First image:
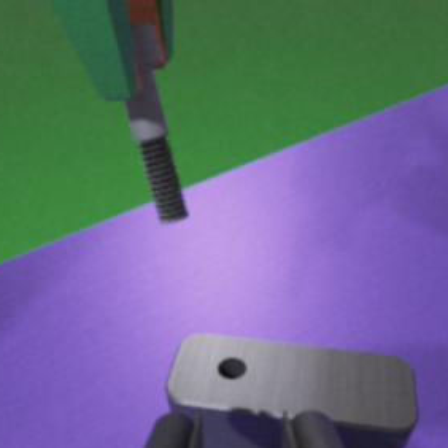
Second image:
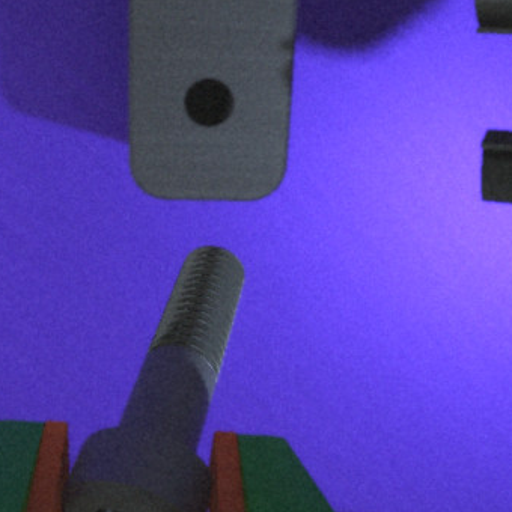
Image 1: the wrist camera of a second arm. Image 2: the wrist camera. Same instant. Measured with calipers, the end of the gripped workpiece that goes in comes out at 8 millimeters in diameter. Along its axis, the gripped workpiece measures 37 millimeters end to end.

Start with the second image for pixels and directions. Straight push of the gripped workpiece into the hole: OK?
No. Tilt the gripped workpiece's rear end 15 degrees right and 13 degrees up in the image, pivoting on its tip. Shift the gripped workpiece 2.4 mm right and 13.5 mm up in the image. Then push it straight in.

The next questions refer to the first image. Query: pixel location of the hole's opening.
x=232, y=368

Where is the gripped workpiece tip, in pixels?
x=174, y=219

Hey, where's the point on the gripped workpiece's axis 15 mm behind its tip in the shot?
x=155, y=151

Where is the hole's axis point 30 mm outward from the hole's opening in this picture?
x=229, y=294

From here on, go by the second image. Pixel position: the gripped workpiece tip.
x=214, y=270

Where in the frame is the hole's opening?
x=209, y=102

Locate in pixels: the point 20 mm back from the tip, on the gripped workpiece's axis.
x=174, y=387

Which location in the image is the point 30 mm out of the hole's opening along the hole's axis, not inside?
x=223, y=132

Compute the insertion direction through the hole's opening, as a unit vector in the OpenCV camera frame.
[-0.01, -0.49, 0.87]

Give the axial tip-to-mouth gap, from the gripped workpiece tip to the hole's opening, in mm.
49.4

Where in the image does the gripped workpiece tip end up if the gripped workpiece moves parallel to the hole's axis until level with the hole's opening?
x=195, y=171

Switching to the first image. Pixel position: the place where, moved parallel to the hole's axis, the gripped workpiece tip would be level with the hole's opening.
x=192, y=358

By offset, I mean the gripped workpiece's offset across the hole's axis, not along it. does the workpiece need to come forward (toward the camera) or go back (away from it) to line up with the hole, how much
forward, 5.7 mm

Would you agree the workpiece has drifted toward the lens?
No

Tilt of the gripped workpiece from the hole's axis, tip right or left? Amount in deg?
9 degrees right

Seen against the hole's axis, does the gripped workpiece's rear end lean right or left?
left
